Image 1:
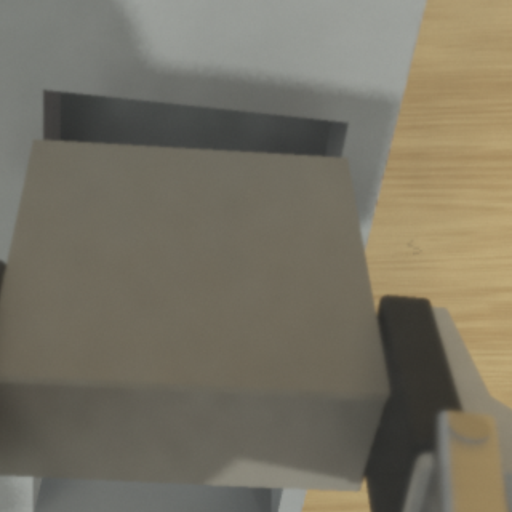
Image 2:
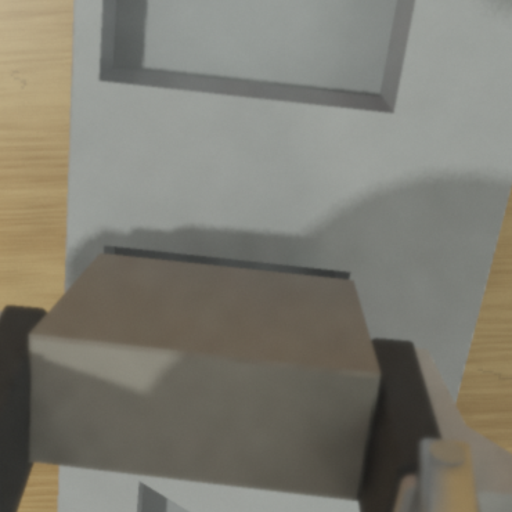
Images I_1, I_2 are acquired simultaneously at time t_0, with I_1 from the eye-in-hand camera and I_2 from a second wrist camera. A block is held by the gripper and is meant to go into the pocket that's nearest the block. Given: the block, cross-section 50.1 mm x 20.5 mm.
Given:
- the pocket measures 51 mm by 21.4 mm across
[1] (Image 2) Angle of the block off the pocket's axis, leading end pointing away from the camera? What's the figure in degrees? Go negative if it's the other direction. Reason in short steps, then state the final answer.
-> Leading end at (221, 315)
50 mm back along its center line: (196, 419)
If it were straight, that would be at (213, 451)
The difference has a component of 29.6 px towards the camera
At about 5.84 px/mm, that's 29.6 / 5.84 = 5.1 mm
Its tail end leans asin(5.1 / 50) = 6° that way, so its leading end points away from the camera
=> 6

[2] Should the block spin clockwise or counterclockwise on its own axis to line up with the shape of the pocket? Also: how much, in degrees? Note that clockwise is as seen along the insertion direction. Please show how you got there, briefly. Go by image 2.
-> Across its leading end, its midline runs from (100, 302) to (343, 328)
Matched to the pocket, that would run from (101, 299) to (342, 330)
So it's rolled about 1° counterclockwise
=> 1° clockwise

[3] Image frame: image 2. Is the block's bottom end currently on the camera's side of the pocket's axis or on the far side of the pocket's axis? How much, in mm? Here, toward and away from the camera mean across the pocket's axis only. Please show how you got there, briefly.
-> Image 2: leading end at (221, 315), pocket at (221, 306)
Image 1: leading end at (187, 197), pocket at (190, 161)
Let g be the gap along the axis, d the offset away from image 2's camera, and s the offset to the right in image 2
s ≈ -0.1 mm
In image 2 it looks 1.8 mm out along the axis: 0.39 g + 0.92 d = 1.8
In image 1 it looks 5.9 mm out along the axis: 0.51 g - 0.86 d + 0.05 s = 5.9
Solving: g = 8.7 mm, d = -1.7 mm
=> 1.7 mm to the camera's side
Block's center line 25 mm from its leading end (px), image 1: (185, 302)
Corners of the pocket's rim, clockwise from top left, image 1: (42, 89), (348, 122), (326, 228), (43, 198)
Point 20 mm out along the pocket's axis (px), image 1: (183, 226)
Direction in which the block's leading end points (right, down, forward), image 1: [0.01, -0.69, 0.72]
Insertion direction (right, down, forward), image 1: [0.06, -0.61, 0.79]
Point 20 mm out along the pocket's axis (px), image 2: (219, 347)
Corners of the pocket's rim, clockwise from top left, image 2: (104, 245), (350, 272), (333, 364), (99, 338)
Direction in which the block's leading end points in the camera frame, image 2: [0.09, -0.32, 0.94]
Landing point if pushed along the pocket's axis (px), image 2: (222, 298)
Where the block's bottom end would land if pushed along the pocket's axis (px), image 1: (190, 170)
